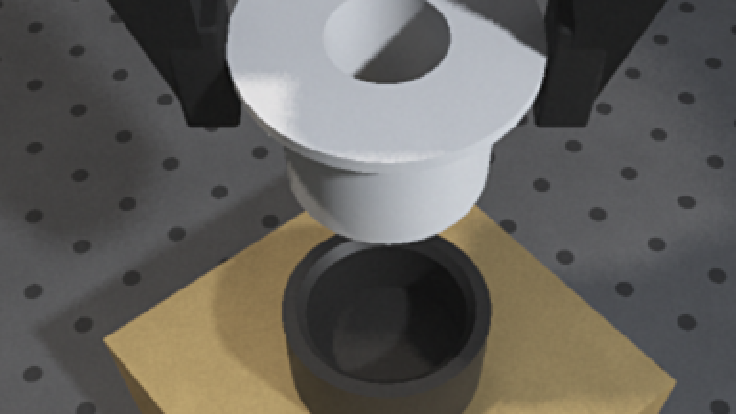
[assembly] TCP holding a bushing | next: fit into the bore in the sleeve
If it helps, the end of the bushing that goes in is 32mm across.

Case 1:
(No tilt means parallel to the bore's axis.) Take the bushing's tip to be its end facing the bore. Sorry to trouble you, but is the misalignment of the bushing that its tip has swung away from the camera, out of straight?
Yes

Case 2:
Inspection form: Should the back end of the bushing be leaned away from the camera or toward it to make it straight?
The back end should be leaned 3° away from the camera.
